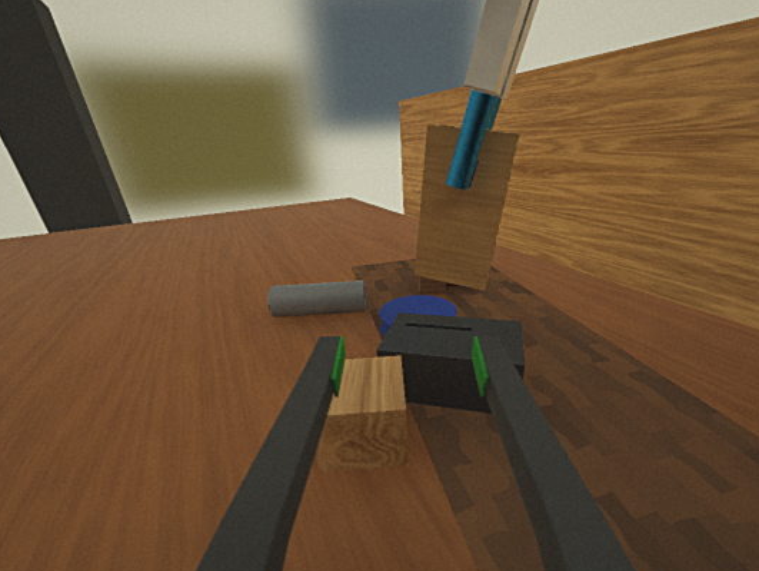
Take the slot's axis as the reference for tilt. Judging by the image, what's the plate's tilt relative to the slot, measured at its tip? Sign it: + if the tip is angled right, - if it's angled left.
-6°
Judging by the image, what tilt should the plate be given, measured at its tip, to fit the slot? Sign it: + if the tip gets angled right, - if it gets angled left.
6°
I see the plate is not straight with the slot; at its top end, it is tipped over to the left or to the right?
It is tipped to the right.
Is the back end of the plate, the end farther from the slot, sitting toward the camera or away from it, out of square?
Toward the camera
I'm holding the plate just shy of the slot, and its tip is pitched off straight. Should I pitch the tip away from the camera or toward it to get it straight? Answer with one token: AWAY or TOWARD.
TOWARD
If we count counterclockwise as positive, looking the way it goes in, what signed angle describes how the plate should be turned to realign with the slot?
7°
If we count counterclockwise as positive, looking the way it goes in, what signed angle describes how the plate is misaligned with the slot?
-7°
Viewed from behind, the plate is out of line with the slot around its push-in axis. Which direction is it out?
Clockwise
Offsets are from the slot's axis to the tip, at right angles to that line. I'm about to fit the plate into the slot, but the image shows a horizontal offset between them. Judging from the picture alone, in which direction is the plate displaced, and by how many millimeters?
Right, 8.7 mm.
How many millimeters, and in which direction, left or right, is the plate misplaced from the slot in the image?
8.7 mm, right
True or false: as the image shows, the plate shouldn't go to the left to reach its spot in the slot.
False
